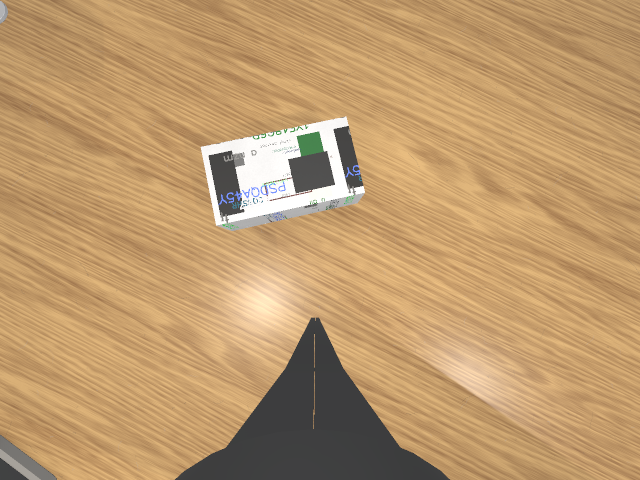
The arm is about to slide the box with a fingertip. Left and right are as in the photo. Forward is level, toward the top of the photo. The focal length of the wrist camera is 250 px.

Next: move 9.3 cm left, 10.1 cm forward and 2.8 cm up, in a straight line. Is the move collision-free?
Yes

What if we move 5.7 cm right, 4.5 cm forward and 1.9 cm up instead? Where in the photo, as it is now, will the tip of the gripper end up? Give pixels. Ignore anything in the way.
(421, 245)

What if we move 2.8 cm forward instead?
(315, 274)

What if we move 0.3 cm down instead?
(315, 321)

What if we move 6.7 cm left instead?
(200, 323)
